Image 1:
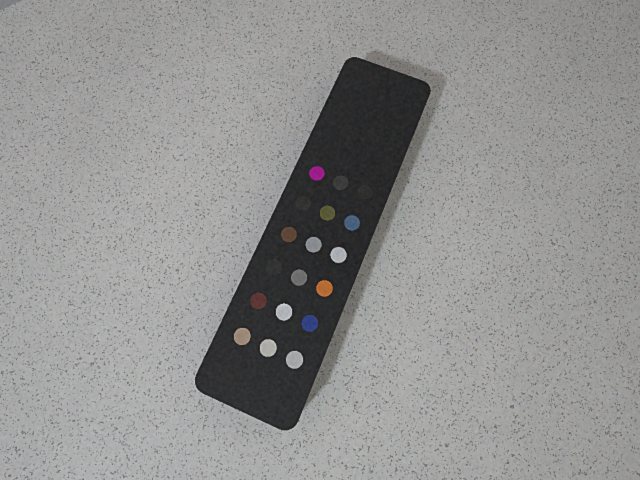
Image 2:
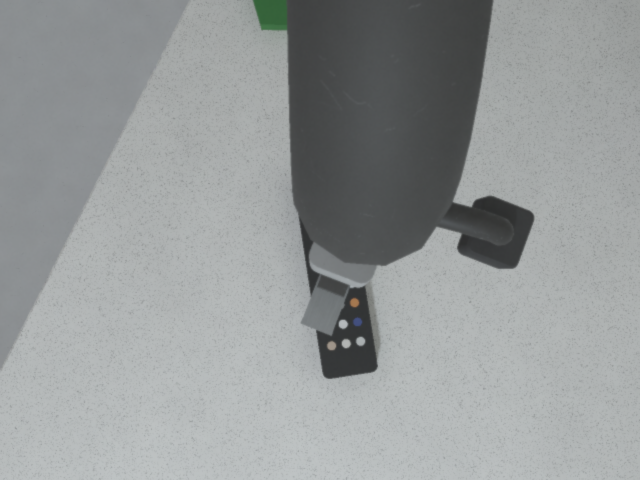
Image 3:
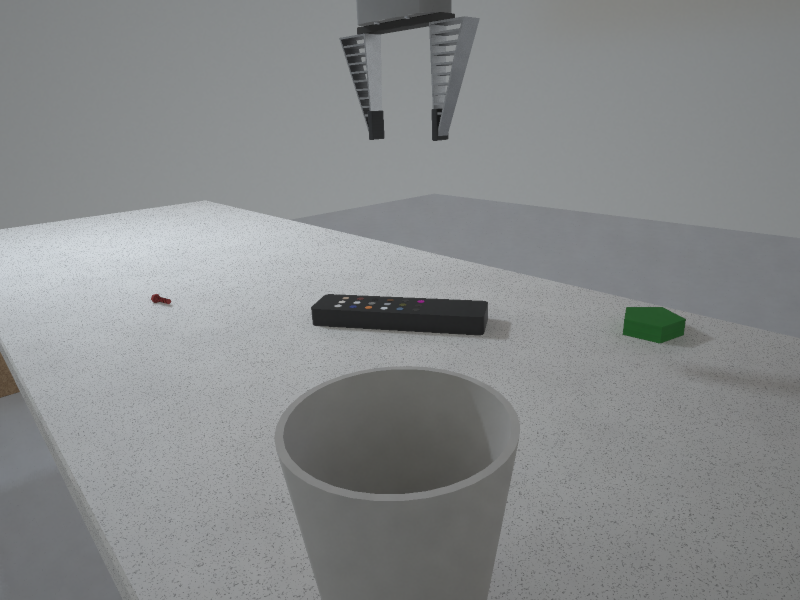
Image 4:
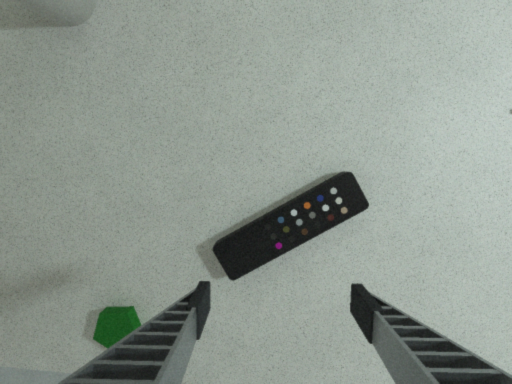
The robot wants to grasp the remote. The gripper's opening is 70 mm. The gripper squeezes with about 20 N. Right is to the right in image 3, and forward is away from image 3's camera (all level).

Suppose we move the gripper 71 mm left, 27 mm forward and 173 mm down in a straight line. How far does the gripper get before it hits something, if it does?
About 174 mm
